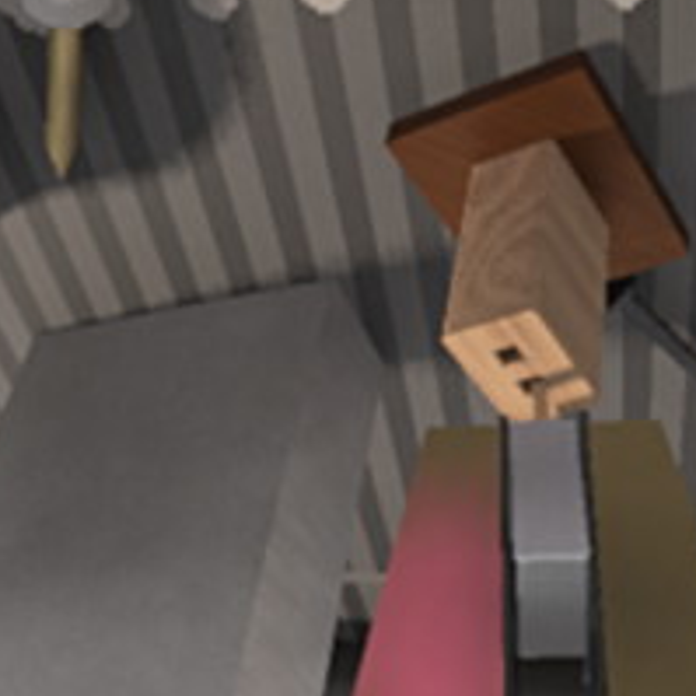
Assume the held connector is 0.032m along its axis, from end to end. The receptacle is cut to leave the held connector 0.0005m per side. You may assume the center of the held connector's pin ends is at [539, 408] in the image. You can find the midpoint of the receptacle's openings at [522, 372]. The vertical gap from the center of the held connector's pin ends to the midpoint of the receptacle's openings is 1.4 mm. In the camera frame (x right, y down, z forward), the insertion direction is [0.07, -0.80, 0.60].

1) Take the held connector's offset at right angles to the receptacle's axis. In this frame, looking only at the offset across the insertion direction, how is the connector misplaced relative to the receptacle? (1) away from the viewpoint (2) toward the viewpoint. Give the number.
1
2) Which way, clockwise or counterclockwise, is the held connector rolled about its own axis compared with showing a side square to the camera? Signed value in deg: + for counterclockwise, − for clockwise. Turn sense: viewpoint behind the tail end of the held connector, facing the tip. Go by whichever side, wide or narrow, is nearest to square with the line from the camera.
-2
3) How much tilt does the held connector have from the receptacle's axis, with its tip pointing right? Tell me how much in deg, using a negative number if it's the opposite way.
-4
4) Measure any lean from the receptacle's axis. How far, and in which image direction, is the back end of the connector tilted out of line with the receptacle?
4° to the right
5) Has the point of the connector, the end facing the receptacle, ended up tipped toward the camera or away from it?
Away from it
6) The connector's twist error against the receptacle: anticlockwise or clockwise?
The twist error is clockwise.
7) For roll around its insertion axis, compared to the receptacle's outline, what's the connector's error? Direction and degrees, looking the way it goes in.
Clockwise 26°
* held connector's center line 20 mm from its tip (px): [546, 522]
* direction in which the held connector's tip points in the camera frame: [-0.04, -0.54, 0.84]
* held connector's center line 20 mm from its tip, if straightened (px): [524, 571]
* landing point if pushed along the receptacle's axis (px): [540, 398]
